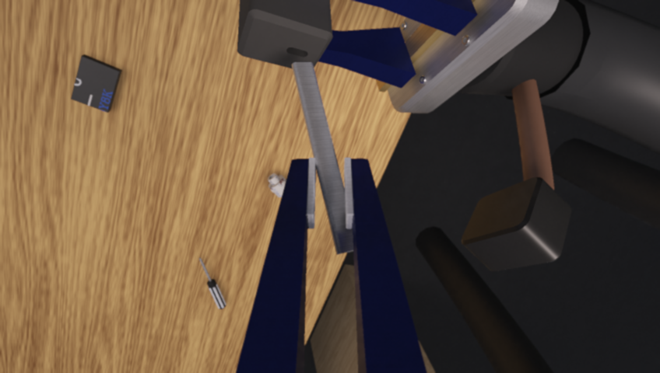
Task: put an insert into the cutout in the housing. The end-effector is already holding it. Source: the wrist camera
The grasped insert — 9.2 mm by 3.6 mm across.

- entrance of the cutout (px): (297, 52)
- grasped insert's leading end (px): (302, 64)
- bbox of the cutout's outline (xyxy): [286, 47, 307, 57]
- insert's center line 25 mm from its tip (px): (315, 118)
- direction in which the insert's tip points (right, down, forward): [-0.23, -0.95, 0.23]
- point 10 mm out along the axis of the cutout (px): (297, 71)
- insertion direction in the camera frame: [-0.05, -0.93, 0.36]
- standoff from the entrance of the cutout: 8.8 mm
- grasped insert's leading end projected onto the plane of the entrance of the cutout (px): (301, 47)
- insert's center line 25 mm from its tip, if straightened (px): (303, 115)
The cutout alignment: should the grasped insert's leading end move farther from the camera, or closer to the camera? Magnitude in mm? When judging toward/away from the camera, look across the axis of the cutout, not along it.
2.9 mm farther
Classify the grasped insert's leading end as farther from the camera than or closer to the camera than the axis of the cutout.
closer
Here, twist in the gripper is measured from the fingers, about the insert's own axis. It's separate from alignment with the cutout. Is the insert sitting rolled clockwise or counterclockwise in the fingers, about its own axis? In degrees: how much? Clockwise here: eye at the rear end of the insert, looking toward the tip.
21° clockwise
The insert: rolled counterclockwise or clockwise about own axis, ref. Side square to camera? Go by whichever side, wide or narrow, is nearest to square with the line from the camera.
clockwise
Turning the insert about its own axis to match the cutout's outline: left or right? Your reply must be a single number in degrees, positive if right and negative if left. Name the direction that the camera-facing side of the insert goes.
5
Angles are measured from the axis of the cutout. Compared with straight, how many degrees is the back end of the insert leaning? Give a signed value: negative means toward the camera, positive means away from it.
+7°
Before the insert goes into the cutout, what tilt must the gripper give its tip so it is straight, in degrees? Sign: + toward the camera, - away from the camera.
-7°
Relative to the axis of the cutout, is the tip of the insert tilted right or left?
left
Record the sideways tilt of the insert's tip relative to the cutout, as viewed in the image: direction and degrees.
Left, 11°
